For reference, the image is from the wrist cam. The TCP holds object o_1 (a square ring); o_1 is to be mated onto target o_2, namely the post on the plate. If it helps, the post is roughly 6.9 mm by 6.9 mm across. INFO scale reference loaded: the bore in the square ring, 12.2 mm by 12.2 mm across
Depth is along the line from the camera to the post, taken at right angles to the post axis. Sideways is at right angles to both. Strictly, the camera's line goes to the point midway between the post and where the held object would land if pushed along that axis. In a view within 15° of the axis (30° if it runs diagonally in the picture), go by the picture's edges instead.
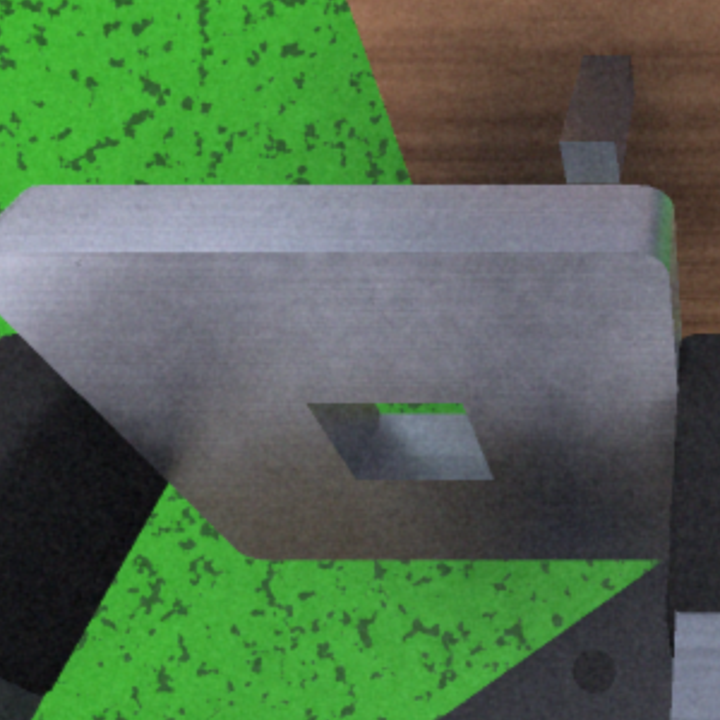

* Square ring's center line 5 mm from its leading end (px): [411, 426]
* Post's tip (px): [590, 162]
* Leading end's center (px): [428, 376]

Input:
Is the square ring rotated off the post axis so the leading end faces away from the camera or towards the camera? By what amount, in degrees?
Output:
Towards, 1.1 deg
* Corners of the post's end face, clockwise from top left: [559, 141], [614, 141], [619, 183], [566, 183]
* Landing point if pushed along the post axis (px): [512, 140]
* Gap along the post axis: 0.036 m

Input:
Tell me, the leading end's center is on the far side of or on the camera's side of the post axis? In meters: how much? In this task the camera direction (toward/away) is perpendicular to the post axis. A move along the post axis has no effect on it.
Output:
0.000 m
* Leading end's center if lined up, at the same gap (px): [538, 400]
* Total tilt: 1.3 deg
